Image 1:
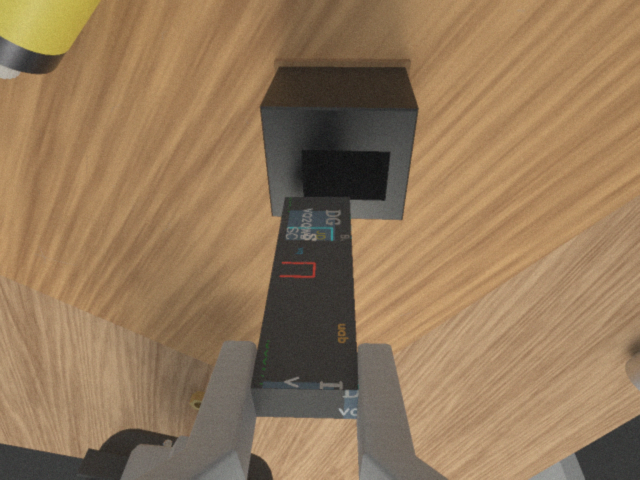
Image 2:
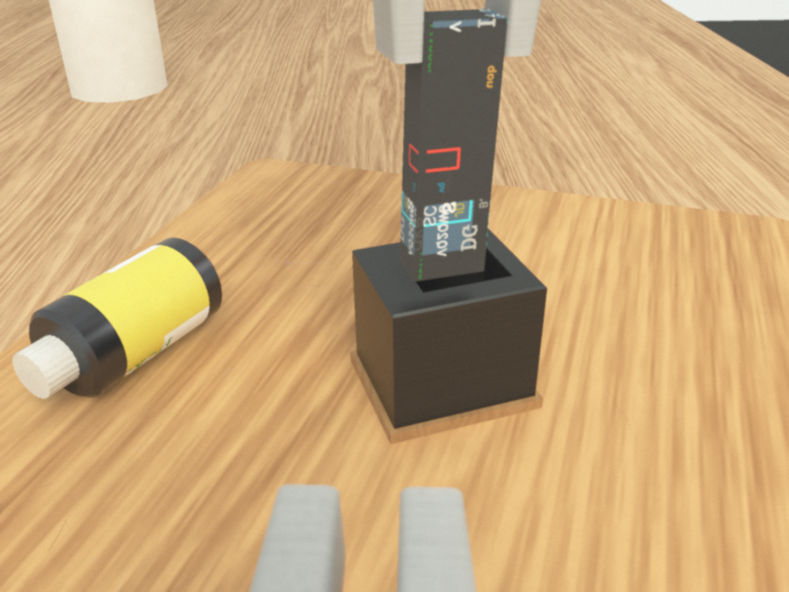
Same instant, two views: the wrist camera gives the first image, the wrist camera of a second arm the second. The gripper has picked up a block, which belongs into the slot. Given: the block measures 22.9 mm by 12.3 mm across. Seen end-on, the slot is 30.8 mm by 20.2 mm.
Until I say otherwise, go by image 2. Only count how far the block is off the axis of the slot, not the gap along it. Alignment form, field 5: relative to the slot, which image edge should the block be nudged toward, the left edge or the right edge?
Right edge
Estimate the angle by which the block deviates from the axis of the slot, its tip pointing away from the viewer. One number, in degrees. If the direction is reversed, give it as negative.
-1
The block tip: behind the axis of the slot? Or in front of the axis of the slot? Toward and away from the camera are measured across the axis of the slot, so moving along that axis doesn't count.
In front
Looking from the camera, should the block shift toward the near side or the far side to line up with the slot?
Far side
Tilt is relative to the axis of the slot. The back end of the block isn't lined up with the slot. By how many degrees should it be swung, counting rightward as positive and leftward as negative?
-2°
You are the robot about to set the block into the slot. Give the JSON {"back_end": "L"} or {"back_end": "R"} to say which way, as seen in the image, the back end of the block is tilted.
{"back_end": "R"}
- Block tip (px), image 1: (317, 211)
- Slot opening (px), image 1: (344, 176)
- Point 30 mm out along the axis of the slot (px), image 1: (343, 226)
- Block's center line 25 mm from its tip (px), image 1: (314, 257)
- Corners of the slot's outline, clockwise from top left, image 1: (301, 149), (390, 151), (385, 200), (303, 198)
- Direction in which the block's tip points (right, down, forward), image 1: [0.03, -0.63, 0.77]
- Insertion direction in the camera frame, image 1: [0.07, -0.63, 0.77]
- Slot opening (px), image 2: (456, 269)
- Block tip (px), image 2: (441, 266)
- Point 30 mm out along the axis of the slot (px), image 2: (459, 184)
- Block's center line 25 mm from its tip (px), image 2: (446, 191)
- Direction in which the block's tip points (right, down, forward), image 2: [-0.02, 0.86, 0.52]
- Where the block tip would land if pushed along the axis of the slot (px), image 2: (440, 289)
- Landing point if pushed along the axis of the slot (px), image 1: (319, 198)
